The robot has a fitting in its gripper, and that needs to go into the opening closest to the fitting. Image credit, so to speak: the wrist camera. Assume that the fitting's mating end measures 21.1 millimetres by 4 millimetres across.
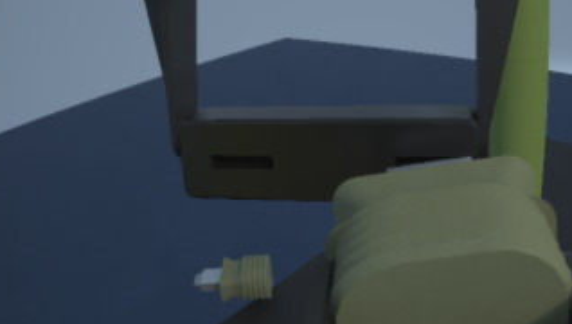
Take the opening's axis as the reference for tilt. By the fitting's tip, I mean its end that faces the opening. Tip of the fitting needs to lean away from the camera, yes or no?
Yes
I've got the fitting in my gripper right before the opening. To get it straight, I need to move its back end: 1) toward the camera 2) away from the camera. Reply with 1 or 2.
1
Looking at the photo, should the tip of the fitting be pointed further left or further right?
It should be pointed further right.
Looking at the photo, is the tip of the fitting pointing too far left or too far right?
It's pointing too far left.
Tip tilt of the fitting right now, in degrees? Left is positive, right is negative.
+6°
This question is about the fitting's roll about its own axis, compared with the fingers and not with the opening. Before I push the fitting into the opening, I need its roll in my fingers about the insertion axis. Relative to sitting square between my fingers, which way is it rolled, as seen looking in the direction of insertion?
Counterclockwise
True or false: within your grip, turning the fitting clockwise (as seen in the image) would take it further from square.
False
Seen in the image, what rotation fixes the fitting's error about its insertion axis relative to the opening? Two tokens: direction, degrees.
clockwise 7
